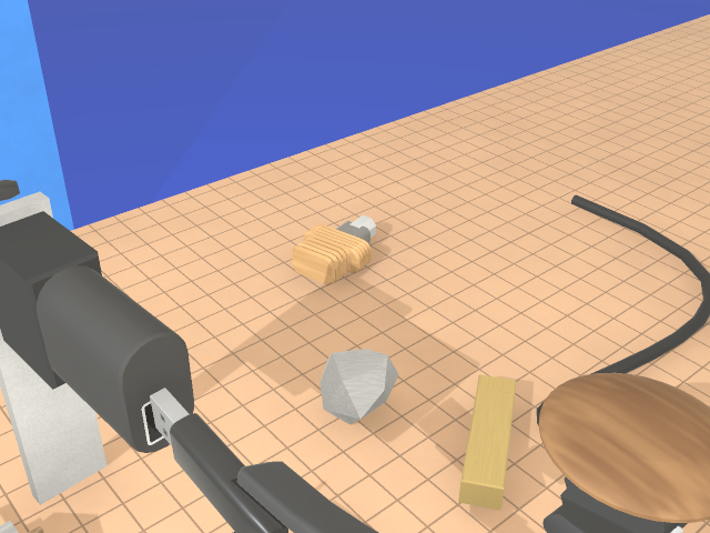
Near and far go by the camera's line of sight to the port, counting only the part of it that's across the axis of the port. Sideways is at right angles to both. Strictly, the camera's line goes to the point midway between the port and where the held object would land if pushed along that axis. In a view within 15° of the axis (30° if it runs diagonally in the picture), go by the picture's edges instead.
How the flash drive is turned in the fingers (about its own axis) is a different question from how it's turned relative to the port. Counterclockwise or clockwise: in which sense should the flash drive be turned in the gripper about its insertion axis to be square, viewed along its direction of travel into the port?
Clockwise
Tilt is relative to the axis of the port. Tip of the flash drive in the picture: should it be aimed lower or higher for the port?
lower
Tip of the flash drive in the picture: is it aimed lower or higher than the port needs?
higher
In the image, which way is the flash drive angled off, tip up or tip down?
Tip up
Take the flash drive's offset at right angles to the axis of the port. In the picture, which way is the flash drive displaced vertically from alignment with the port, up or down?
Up
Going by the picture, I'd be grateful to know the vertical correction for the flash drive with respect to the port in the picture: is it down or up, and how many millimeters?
Down, 3.1 mm
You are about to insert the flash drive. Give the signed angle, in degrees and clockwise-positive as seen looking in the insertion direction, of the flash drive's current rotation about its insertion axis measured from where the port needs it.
-3°
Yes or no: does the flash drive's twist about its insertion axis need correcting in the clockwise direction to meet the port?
Yes
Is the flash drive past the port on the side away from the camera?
No
